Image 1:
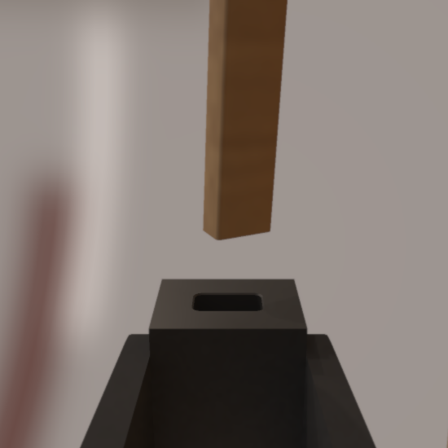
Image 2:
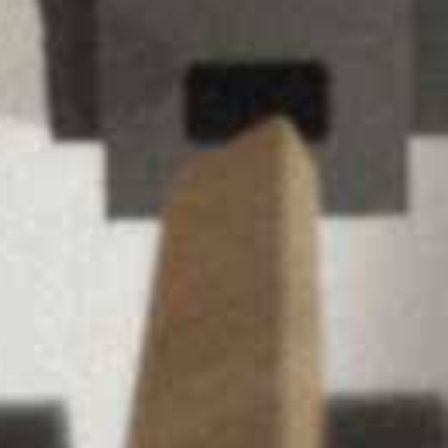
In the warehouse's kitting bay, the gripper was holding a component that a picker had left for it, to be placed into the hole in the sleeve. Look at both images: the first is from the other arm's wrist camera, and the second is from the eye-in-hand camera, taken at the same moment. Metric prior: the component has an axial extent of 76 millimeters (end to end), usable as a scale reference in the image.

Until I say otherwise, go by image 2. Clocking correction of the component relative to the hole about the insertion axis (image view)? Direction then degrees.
CW 30 deg
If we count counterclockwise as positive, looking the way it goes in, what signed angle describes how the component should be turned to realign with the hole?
-30°
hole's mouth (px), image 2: [255, 102]
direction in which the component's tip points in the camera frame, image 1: [-0.04, 0.92, 0.38]
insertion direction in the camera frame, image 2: [-0.01, -0.27, 0.96]
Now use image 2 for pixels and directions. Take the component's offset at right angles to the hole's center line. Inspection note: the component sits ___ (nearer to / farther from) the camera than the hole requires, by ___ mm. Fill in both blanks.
Farther from, 1.7 mm
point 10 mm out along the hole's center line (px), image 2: [260, 150]
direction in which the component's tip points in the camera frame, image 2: [0.03, -0.22, 0.97]
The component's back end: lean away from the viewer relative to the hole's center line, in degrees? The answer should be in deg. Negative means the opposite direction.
-3
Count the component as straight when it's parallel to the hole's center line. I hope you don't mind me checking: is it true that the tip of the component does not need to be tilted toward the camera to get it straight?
No
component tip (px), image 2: [241, 178]
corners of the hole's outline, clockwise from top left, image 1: [195, 293], [261, 293], [263, 310], [192, 310]
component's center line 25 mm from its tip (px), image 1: [246, 40]
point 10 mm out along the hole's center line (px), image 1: [228, 234]
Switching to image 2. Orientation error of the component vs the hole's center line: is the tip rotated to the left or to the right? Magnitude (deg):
right, 2 degrees
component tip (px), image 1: [236, 230]
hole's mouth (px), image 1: [228, 301]
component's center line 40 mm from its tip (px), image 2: [226, 419]
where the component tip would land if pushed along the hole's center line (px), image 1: [236, 296]
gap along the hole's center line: 10.1 mm
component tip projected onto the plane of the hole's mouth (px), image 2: [237, 128]
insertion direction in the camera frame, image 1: [0.00, 0.94, 0.34]
